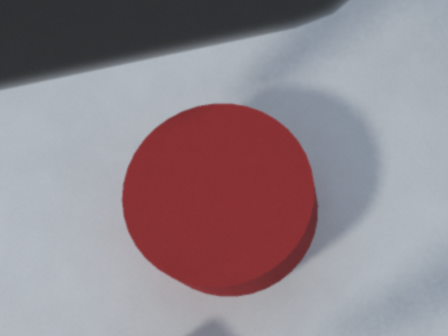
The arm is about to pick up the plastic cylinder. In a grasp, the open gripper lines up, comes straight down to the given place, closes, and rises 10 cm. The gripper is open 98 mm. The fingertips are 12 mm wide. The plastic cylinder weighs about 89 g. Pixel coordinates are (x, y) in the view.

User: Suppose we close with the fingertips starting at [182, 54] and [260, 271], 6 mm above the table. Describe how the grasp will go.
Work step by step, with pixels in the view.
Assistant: Way in: a finger hits the plastic cylinder at [268, 258].
Answer: A finger hits the plastic cylinder on the way in.
